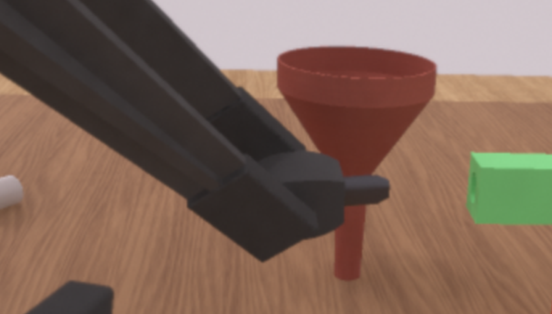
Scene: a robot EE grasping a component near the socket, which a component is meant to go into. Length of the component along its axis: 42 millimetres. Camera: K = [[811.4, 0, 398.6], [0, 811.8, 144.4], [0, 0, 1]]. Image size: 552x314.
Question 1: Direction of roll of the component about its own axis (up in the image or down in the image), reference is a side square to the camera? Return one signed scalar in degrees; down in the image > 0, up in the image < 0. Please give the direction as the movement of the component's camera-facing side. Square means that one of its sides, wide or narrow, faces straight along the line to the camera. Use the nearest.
31
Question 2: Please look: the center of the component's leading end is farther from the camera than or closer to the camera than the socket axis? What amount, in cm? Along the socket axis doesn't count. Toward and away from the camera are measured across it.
Can't tell exactly from this view: somewhere between 0.90 cm closer and 0.10 cm farther. A closer look or another angle would help.
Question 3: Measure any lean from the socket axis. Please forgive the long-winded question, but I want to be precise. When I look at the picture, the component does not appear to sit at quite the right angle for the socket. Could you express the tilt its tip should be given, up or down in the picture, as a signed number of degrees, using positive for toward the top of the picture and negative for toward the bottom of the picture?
-5°
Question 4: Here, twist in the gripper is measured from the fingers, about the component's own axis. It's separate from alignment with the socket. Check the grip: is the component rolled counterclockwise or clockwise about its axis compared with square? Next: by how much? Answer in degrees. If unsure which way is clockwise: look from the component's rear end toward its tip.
counterclockwise, 15°
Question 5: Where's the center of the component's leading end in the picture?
(388, 188)
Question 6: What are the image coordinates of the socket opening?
(473, 187)
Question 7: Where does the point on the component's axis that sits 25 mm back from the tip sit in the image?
(309, 193)
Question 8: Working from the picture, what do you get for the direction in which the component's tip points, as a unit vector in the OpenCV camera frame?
[0.98, -0.06, 0.21]
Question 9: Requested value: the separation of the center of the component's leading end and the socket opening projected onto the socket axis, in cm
2.78 cm
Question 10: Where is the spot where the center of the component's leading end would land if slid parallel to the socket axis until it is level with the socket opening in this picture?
(474, 189)
